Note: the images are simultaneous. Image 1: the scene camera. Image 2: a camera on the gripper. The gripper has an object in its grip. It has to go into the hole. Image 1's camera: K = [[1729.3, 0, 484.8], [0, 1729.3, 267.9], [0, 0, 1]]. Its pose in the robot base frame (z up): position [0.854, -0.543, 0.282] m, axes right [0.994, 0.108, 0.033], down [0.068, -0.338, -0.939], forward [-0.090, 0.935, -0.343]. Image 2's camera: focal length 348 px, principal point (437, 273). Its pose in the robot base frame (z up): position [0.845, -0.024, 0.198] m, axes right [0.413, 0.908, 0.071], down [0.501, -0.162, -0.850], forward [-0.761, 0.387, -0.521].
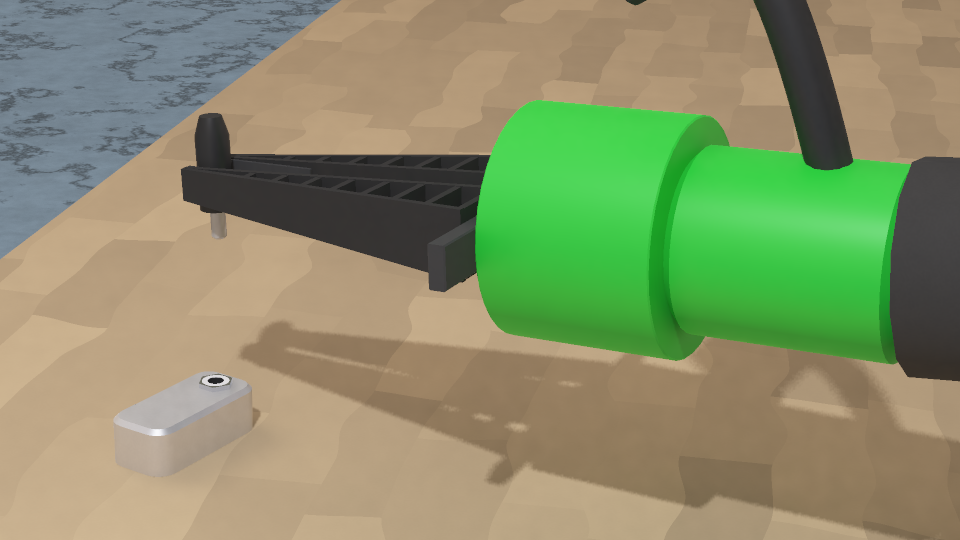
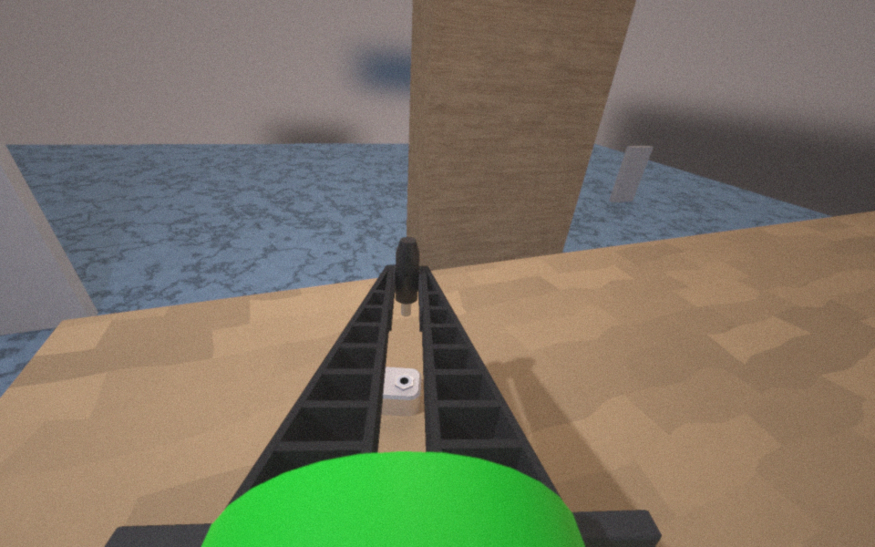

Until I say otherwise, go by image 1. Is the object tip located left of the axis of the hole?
No

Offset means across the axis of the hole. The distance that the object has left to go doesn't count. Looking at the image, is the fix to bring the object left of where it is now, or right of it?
The fix is to bring it left.

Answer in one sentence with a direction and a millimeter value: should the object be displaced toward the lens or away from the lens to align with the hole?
It should be displaced 2 mm away from the lens.

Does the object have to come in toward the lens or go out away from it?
out

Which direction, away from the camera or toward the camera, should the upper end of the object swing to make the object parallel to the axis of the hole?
Toward

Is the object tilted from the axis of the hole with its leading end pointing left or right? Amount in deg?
Right, 3°
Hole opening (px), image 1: (215, 380)
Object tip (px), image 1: (219, 237)
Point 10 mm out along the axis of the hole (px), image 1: (215, 355)
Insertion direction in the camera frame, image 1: [-0.03, 0.94, 0.34]
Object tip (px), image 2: (405, 314)
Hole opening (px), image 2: (404, 380)
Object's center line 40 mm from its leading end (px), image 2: (407, 248)
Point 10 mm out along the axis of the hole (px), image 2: (404, 369)
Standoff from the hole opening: 57 mm
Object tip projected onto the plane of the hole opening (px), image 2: (403, 384)
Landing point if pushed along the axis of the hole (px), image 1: (222, 382)
